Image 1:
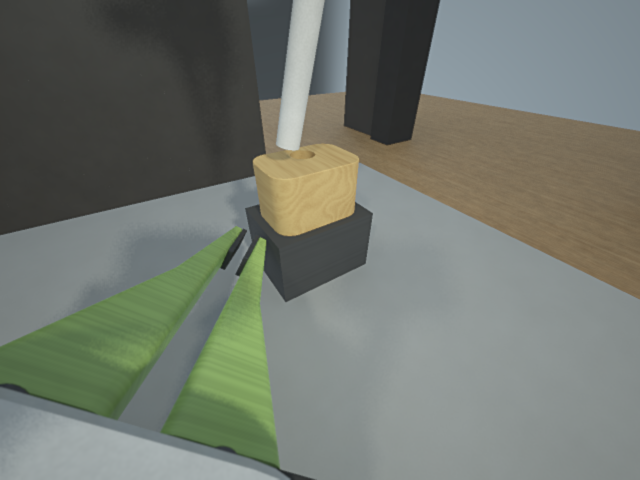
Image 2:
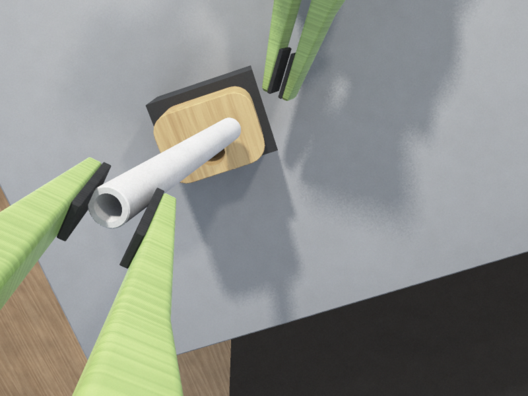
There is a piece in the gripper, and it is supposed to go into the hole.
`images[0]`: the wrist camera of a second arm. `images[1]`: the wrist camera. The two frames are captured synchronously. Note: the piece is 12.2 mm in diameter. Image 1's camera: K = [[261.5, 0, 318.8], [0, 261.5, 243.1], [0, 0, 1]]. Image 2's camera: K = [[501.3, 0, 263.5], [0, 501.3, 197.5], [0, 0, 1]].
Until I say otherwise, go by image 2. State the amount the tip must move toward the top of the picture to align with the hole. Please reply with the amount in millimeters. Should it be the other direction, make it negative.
-14.3
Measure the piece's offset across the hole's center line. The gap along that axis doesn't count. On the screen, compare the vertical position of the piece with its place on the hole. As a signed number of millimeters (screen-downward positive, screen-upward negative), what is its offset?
-14.3 mm
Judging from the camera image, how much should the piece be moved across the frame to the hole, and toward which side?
10.6 mm toward the left
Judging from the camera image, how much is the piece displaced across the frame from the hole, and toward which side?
10.6 mm toward the right
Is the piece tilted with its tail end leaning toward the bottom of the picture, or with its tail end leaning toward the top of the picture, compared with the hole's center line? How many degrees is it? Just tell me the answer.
up, 1 degree
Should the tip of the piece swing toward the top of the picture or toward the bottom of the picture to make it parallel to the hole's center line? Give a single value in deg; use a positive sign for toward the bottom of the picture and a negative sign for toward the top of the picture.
-1
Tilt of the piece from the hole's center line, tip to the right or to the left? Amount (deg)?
right, 13 degrees
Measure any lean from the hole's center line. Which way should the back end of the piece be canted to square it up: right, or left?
It should be canted right.
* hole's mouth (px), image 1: x=302, y=154
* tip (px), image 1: x=287, y=146
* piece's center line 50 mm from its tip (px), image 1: x=305, y=24
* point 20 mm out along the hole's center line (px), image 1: x=301, y=118
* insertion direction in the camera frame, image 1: [0.00, 0.79, 0.61]
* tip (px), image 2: x=229, y=129
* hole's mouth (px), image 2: x=211, y=152
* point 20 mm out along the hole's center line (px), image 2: x=208, y=160
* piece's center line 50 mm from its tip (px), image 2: x=201, y=147
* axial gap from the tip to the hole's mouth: 10.2 mm
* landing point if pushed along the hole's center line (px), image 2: x=230, y=126
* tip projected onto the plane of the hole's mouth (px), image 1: x=289, y=165
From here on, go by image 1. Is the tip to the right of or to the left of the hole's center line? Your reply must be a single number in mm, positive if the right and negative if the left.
-8.0
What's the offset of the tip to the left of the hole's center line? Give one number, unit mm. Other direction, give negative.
8.0
